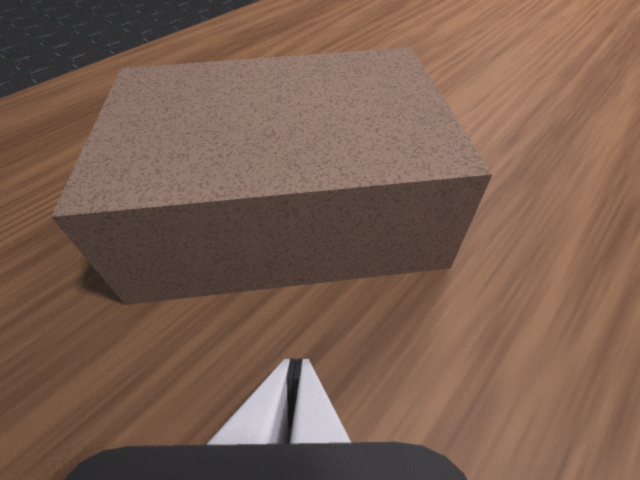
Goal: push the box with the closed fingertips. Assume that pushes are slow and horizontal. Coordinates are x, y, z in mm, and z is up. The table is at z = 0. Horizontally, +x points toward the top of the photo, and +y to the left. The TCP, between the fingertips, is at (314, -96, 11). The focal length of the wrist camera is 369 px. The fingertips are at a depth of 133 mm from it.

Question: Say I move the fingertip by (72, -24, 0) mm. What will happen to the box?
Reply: It slides, and turns counterclockwise by about 15° (seen from above).
